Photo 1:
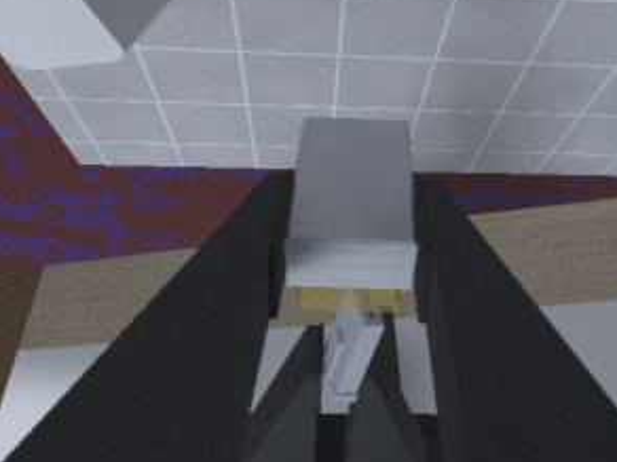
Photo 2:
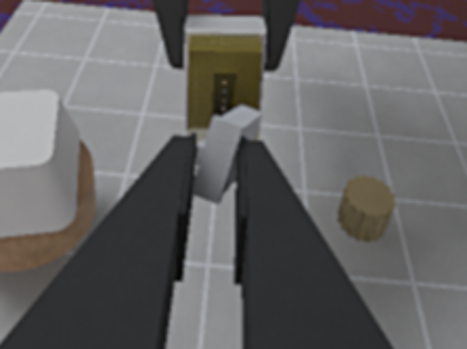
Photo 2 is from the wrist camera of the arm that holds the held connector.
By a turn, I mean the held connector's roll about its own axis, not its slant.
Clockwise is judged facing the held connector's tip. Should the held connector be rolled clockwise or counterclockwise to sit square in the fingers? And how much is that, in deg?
13° clockwise
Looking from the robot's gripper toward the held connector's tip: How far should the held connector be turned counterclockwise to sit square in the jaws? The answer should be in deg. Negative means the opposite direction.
13
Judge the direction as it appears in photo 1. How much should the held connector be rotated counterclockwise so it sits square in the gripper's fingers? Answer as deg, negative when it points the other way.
-13
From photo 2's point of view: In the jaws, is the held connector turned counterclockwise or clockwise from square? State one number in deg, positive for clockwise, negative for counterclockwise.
13
